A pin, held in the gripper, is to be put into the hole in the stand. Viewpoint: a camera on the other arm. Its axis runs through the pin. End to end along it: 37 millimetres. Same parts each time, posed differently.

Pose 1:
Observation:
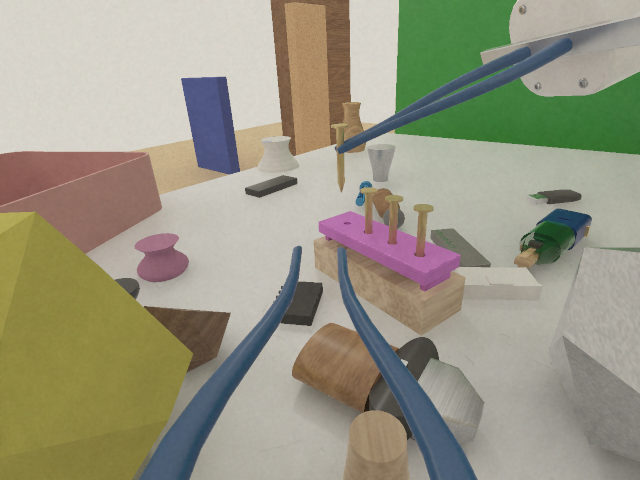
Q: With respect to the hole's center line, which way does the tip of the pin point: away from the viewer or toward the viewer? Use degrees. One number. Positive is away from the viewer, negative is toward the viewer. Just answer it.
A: 0.0
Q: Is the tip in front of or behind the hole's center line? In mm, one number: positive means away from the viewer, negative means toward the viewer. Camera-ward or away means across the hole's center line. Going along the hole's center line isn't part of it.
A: -3

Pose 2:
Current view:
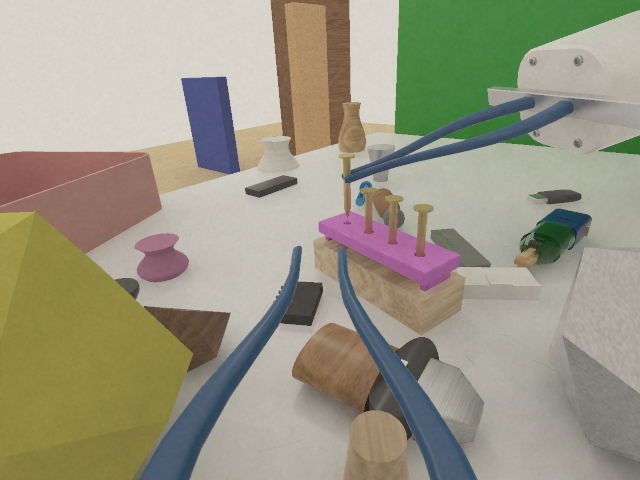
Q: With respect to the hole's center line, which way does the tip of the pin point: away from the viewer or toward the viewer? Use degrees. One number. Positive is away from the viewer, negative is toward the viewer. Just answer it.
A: 0.0
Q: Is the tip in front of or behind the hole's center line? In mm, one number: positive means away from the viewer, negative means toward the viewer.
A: 0

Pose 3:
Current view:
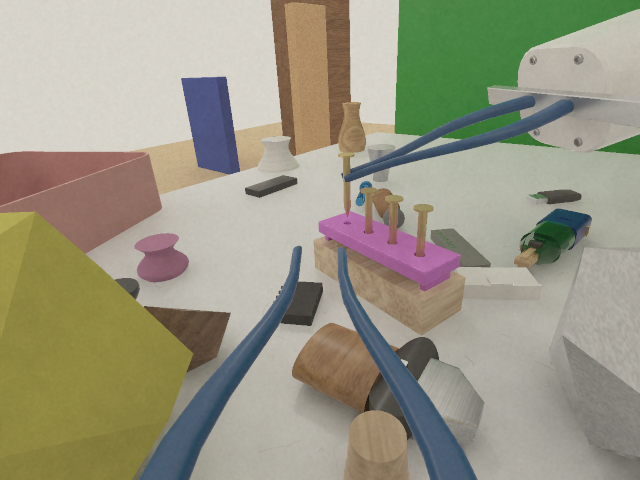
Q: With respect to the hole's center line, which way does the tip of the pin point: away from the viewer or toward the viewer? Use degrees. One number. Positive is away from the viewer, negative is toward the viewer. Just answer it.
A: +0.1
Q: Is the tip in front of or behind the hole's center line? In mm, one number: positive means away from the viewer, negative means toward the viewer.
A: 0

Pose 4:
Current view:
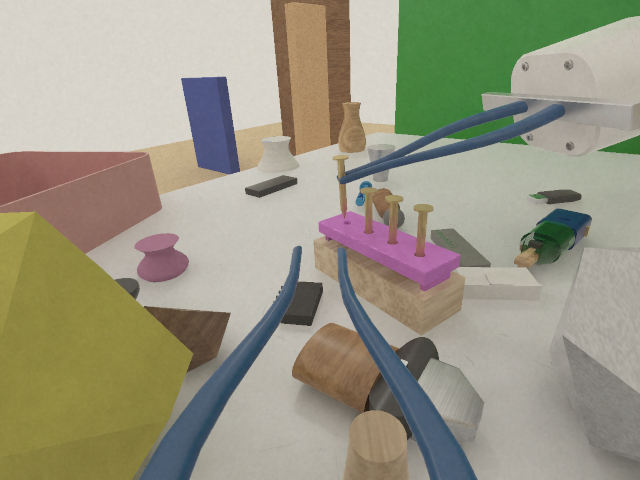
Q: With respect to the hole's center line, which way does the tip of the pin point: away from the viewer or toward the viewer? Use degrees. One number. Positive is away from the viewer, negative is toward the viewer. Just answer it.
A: +0.8
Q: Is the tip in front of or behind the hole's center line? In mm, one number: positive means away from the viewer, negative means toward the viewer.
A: +2

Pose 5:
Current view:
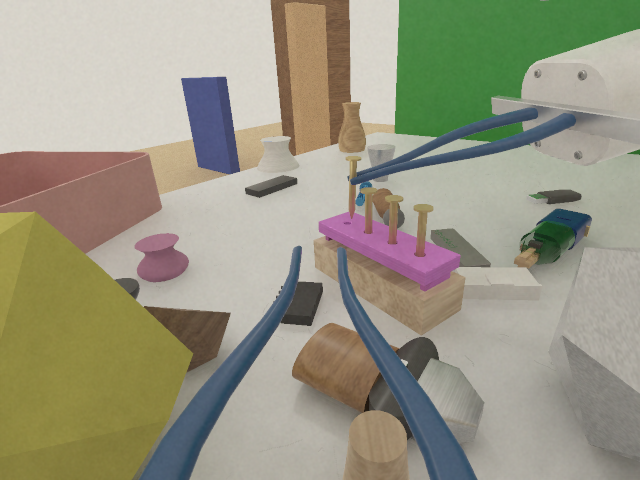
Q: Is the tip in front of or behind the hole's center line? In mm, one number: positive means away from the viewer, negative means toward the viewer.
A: +3

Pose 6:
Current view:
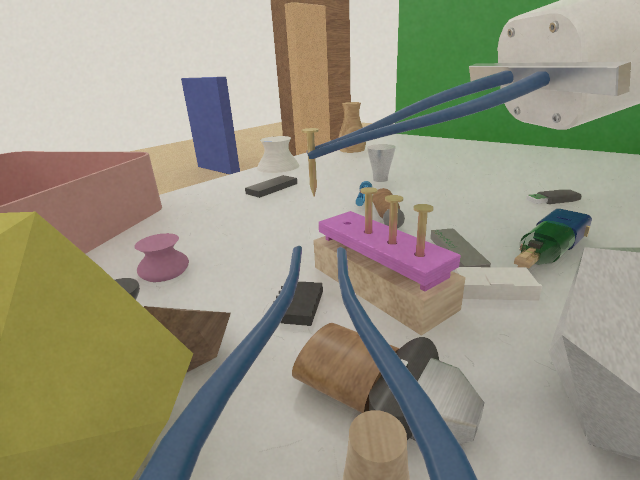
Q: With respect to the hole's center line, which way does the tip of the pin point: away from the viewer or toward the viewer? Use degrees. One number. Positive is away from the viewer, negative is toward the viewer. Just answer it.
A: 0.0
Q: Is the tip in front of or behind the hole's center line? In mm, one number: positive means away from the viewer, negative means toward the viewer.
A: -4

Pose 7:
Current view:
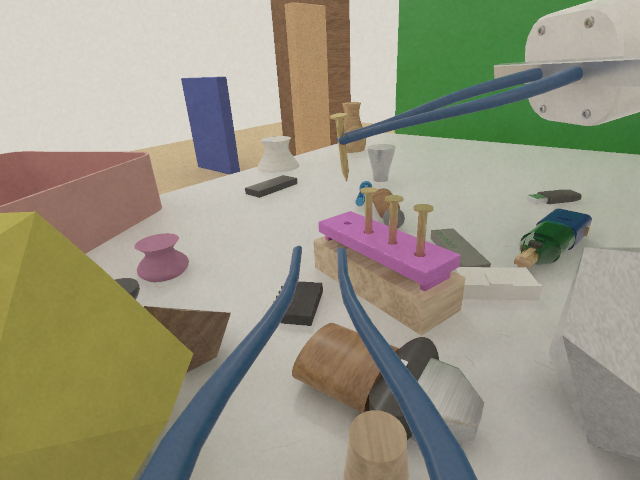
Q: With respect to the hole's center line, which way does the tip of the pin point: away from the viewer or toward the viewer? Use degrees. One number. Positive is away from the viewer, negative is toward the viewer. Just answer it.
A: +4.7
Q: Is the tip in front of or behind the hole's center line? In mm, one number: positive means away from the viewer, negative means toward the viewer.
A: +2

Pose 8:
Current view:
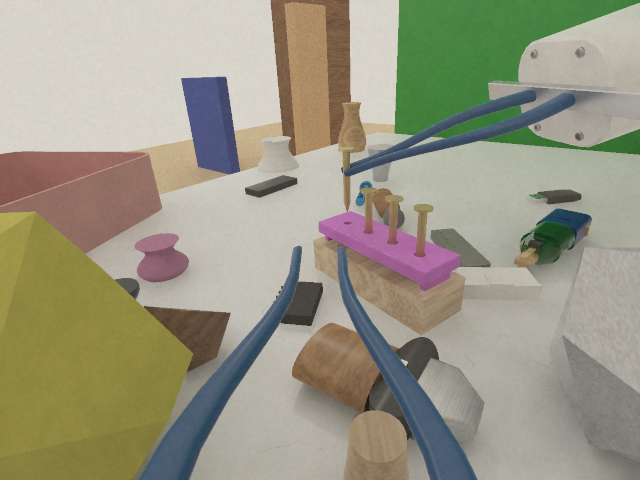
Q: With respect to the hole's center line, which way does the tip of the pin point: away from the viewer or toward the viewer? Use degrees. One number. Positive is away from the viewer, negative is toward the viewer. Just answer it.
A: 0.0
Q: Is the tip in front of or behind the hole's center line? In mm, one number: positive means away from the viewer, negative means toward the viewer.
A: 0
